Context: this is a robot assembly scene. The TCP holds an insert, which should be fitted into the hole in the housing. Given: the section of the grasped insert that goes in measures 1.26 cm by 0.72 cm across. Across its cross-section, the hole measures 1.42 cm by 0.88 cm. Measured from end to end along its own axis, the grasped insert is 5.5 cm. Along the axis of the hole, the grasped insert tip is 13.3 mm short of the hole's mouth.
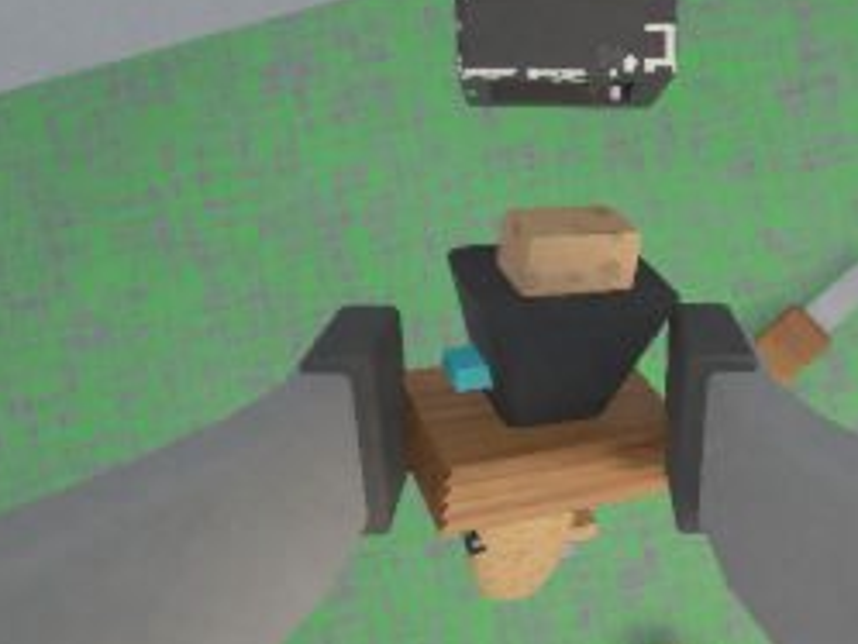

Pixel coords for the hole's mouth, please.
(563, 92)
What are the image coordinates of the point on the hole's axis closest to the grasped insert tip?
(564, 222)
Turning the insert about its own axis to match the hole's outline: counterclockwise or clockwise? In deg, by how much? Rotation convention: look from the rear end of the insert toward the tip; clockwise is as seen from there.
23° counterclockwise
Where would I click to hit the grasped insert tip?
(573, 220)
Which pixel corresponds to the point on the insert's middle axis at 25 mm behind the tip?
(540, 416)
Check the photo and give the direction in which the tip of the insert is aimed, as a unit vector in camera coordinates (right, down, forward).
[0.16, -0.81, -0.57]
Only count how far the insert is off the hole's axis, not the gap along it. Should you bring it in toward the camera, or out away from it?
Out away from it
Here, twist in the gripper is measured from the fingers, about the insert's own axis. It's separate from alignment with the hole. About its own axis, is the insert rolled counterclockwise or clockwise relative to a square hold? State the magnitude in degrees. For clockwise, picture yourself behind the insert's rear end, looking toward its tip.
25° clockwise
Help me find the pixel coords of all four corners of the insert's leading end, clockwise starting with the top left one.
(507, 208), (609, 205), (639, 232), (533, 237)
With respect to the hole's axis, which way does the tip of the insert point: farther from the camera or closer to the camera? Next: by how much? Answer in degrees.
27° closer
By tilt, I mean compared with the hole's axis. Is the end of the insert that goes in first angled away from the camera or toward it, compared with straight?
toward
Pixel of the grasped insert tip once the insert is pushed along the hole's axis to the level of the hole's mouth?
(573, 85)
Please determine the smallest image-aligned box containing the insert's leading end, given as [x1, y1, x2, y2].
[507, 205, 639, 237]
